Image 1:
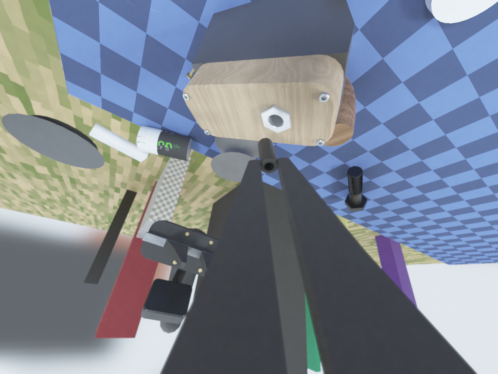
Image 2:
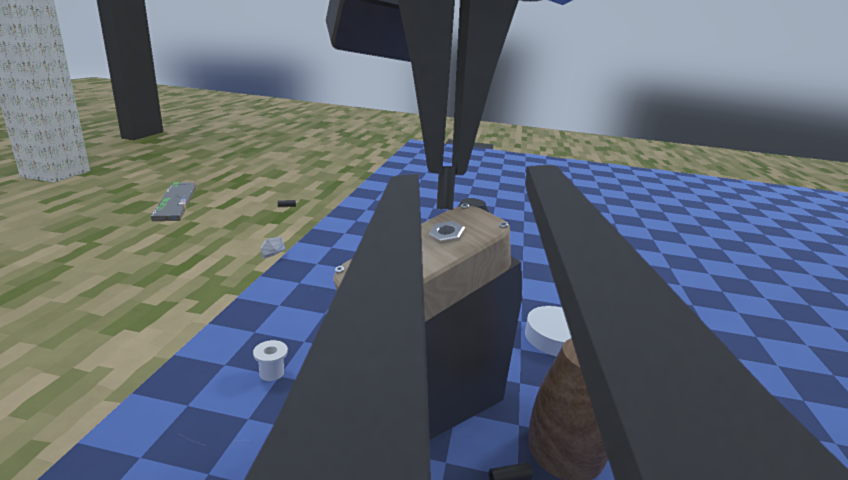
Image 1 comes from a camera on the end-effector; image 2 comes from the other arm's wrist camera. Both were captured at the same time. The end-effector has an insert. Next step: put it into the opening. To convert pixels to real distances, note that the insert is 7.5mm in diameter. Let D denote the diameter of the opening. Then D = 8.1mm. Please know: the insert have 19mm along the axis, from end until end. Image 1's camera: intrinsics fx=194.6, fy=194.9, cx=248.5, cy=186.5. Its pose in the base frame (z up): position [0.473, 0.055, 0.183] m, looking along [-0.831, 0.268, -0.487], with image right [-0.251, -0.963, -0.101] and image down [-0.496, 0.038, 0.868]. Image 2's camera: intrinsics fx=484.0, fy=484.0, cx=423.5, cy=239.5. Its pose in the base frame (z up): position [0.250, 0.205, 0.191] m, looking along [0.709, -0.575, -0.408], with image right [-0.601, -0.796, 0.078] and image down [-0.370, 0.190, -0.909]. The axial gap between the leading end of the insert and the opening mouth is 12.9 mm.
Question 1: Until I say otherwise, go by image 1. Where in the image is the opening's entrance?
(275, 121)

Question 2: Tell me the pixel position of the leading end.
(265, 144)

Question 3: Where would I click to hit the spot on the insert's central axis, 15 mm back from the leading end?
(268, 161)

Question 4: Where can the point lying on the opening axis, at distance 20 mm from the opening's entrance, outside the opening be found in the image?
(263, 152)

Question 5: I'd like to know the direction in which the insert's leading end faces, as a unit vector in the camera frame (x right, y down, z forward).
[-0.03, -0.66, 0.75]

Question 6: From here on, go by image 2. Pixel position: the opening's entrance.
(446, 229)

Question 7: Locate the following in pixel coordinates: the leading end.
(444, 209)

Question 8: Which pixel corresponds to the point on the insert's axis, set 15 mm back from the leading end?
(446, 175)

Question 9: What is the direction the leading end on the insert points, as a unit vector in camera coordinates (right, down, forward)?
[-0.06, 1.00, 0.06]

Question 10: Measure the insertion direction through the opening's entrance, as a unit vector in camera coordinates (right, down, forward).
[0.13, 0.83, 0.54]

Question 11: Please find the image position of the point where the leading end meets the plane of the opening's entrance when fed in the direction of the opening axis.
(447, 234)

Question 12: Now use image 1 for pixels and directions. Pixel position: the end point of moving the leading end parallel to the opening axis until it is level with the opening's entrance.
(272, 125)

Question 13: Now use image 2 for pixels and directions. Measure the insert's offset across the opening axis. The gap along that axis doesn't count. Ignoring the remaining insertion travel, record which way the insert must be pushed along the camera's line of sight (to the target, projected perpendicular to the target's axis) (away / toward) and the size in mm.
Away, 4 mm

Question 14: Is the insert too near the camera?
Yes

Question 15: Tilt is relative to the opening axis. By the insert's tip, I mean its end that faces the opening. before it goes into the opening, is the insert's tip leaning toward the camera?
yes

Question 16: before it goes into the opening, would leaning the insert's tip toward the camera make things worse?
yes

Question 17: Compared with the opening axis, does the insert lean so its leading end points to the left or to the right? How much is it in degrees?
left, 10.3 degrees

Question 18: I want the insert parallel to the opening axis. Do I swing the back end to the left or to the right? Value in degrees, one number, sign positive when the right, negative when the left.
-10.3
